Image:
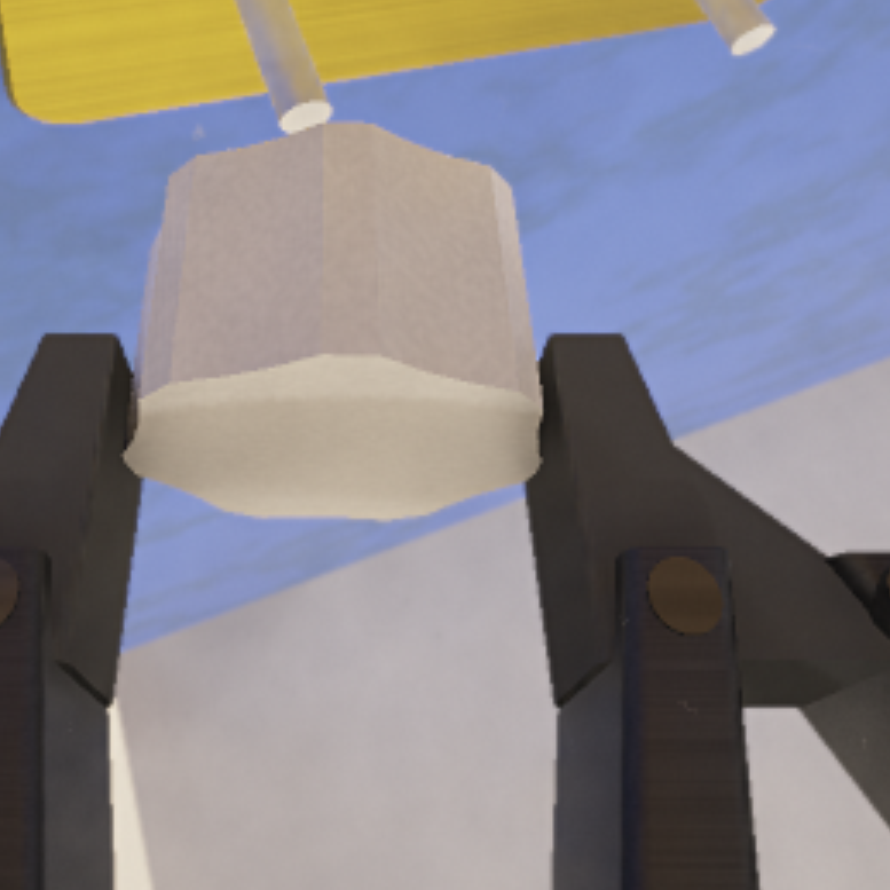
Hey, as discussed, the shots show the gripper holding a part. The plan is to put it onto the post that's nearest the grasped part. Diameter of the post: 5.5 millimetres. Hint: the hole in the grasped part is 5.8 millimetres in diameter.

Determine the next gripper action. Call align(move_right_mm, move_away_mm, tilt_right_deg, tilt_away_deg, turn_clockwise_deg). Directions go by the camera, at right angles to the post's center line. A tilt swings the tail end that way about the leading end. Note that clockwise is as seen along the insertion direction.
align(1.5, 1.2, 17, 12, 0)
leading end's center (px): (335, 239)
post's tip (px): (305, 117)
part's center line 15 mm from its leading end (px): (335, 391)
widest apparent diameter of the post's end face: 54 px
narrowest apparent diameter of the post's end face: 28 px
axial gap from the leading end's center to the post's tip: 14 mm
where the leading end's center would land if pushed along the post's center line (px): (289, 116)
